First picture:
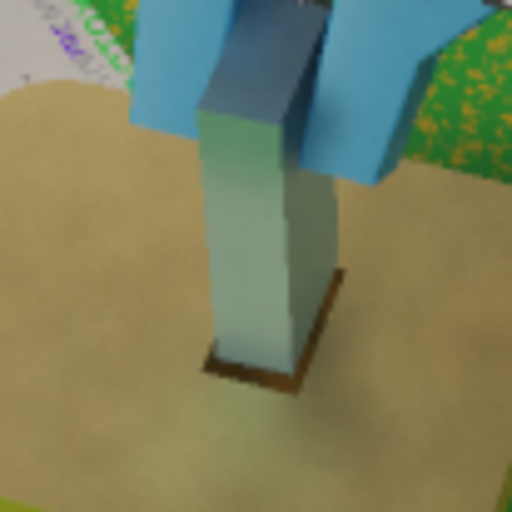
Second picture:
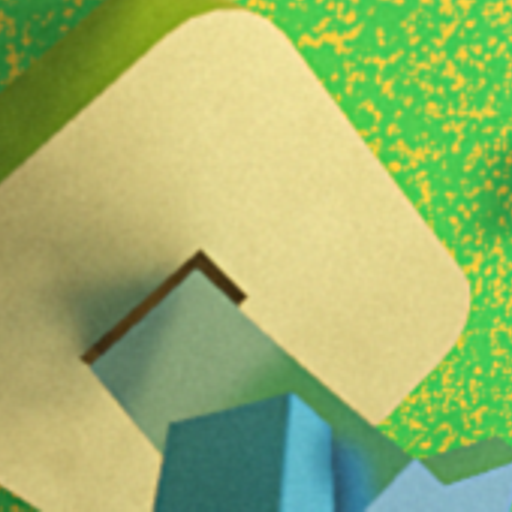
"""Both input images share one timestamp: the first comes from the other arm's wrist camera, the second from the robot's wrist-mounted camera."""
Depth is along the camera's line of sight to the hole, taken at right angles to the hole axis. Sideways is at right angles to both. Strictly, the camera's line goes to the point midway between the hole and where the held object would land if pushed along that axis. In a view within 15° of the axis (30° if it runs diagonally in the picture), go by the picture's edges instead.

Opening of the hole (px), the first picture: x=274, y=320
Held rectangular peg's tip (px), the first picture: x=278, y=308
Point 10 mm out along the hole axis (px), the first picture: x=278, y=265
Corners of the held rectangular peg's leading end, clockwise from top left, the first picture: x=264, y=245, x=338, y=260, x=292, y=374, x=216, y=358
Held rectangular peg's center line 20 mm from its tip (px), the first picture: x=272, y=197
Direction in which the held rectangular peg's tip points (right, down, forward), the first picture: [0.07, 0.62, 0.78]
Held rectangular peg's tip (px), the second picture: x=162, y=336
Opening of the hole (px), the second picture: x=166, y=327
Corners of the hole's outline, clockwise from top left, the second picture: x=78, y=358, x=200, y=247, x=249, y=296, x=133, y=403
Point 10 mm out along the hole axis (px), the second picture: x=200, y=367
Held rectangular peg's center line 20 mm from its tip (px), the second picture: x=246, y=423
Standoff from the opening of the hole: 0.9 mm
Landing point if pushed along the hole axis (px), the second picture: x=159, y=333
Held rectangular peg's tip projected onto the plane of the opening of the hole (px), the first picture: x=278, y=313
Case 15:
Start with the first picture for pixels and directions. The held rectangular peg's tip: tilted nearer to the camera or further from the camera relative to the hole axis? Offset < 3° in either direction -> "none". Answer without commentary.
none
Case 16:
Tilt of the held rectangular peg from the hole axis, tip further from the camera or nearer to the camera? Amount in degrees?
1° further
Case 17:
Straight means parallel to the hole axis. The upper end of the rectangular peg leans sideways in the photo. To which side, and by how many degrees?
Left, 5°
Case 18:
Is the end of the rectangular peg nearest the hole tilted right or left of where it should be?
right
